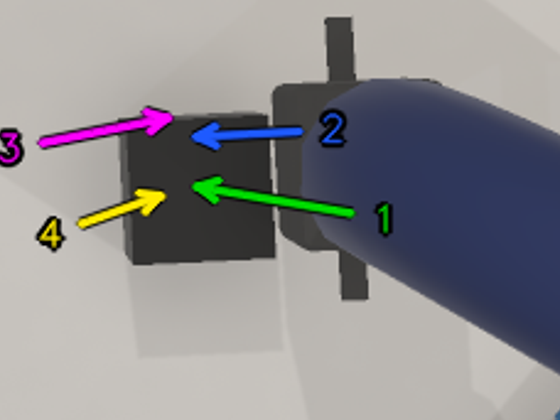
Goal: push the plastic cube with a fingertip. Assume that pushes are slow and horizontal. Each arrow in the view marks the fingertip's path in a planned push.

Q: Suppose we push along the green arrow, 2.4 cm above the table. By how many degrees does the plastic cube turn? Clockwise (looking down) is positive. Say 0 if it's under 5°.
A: 0
